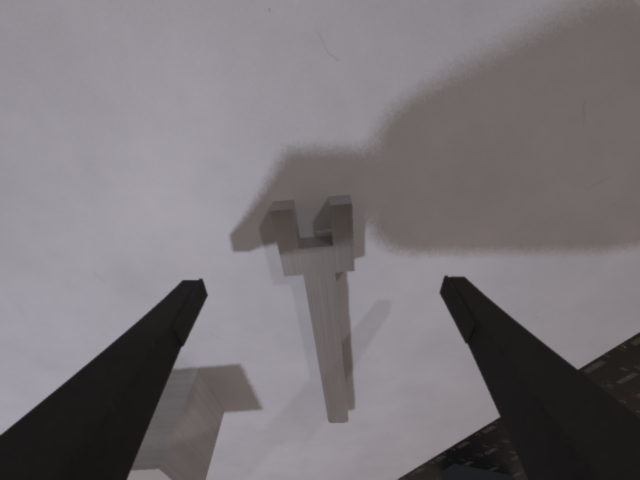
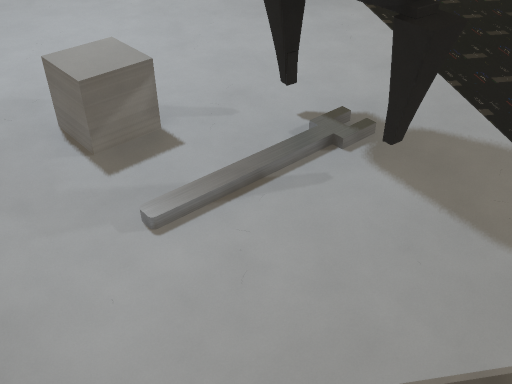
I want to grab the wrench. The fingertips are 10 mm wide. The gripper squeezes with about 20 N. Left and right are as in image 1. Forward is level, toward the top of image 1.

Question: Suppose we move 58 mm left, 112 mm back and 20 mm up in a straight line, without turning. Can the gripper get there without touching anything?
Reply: No
